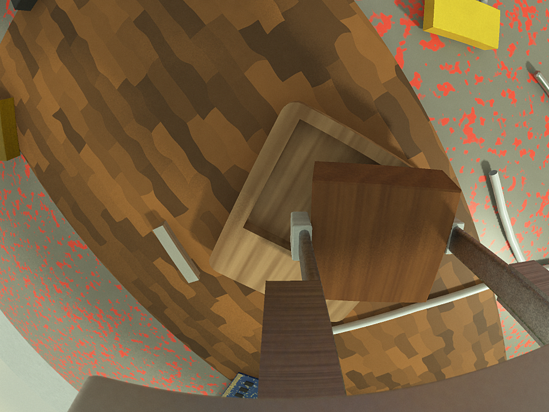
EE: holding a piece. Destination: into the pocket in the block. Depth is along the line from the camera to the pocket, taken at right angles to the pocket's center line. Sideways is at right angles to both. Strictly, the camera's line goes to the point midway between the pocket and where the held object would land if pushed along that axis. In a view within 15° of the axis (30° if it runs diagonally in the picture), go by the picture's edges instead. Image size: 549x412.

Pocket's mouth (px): (326, 206)
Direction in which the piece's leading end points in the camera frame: [0.15, -0.44, 0.89]
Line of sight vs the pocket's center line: 24.1°
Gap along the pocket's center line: 3.2 mm
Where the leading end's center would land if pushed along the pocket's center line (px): (371, 219)
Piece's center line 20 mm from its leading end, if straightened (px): (381, 244)
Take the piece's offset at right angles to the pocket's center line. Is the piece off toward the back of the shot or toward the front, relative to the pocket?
Toward the back
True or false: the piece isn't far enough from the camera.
False
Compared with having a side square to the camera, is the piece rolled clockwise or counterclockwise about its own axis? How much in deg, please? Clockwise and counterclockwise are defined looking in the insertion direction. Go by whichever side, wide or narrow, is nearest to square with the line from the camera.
Clockwise, 20.6°
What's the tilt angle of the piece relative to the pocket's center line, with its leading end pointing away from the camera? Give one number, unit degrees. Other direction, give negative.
-1.7
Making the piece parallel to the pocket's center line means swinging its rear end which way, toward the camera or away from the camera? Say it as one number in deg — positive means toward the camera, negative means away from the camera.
+1.7
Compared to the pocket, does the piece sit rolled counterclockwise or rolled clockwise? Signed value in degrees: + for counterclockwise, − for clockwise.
+27.1
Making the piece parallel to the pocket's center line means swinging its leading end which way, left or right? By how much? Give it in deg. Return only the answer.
Left, 4.0°
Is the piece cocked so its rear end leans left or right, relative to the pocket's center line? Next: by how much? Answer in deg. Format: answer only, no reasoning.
Left, 4.0°
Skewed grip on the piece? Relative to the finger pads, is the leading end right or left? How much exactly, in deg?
Right, 8.9°
